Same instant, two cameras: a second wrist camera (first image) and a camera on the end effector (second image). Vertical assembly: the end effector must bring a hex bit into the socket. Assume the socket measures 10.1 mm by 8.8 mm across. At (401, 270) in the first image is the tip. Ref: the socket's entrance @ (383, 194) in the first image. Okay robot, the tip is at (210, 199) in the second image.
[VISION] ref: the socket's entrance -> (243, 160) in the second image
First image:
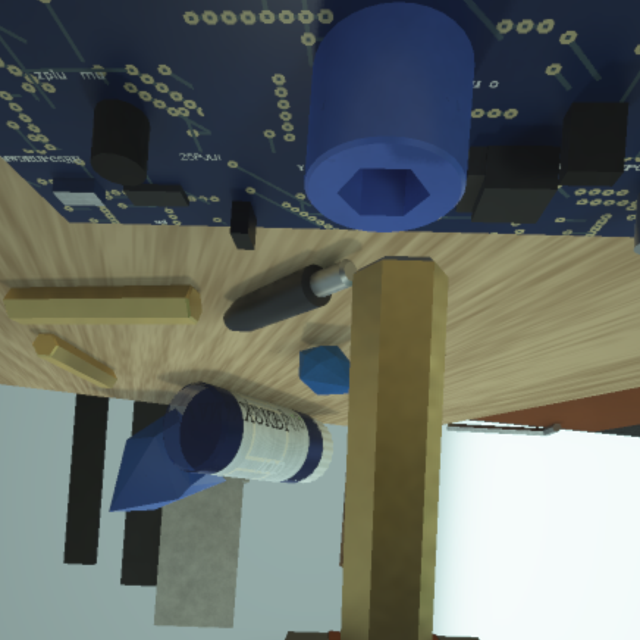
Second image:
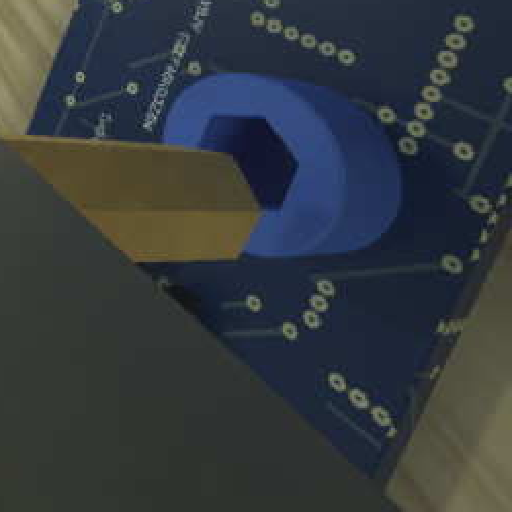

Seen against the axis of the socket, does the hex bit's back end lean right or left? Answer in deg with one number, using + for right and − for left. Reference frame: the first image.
2

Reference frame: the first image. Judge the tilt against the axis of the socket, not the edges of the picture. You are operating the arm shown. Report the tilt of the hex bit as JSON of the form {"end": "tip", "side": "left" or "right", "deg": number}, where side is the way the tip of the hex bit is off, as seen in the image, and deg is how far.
{"end": "tip", "side": "left", "deg": 2}

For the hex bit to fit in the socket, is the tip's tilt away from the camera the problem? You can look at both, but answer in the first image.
No

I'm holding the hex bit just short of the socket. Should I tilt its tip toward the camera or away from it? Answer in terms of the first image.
Away from the camera.

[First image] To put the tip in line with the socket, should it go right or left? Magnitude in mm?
left, 2 mm

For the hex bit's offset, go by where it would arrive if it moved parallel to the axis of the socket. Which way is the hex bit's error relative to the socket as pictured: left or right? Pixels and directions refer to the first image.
Right

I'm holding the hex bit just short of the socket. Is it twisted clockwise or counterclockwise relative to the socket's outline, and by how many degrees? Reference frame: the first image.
Clockwise, 5 degrees.

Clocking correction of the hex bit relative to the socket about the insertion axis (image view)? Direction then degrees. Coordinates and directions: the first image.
CCW 5 deg

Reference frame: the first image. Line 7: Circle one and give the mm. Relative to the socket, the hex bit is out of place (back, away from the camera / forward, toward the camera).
Forward, toward the camera, 3 mm

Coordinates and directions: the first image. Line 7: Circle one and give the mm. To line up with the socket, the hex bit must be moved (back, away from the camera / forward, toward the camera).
Back, away from the camera, 3 mm
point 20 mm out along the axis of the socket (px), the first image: (369, 378)
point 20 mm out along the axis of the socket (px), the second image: (124, 154)
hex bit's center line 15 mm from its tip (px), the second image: (97, 197)
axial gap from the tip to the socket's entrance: 9 mm
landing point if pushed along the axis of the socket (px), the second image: (263, 199)
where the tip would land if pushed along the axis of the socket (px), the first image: (407, 178)
